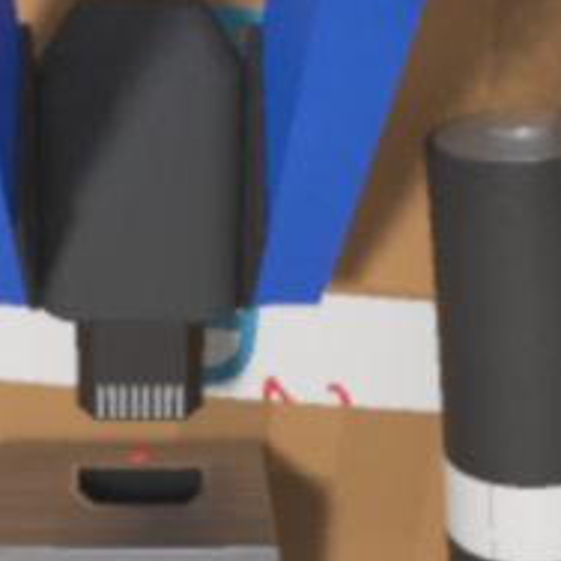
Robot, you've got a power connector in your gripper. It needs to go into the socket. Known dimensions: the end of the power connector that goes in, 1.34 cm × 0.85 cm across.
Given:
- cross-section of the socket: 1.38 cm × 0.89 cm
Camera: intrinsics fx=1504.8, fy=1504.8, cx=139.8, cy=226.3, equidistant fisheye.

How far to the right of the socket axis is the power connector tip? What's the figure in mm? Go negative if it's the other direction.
0.0
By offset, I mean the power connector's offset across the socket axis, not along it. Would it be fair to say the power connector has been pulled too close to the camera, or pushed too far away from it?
pulled
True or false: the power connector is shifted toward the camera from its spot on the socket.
True
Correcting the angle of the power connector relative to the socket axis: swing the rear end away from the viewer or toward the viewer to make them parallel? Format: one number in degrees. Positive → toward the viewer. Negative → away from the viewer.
0
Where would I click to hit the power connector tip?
(140, 404)
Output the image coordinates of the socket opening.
(140, 486)
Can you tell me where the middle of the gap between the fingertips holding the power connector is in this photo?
(140, 215)
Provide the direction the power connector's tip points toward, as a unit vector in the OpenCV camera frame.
[0.00, 0.95, 0.32]
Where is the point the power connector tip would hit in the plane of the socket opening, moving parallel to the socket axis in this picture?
(140, 493)
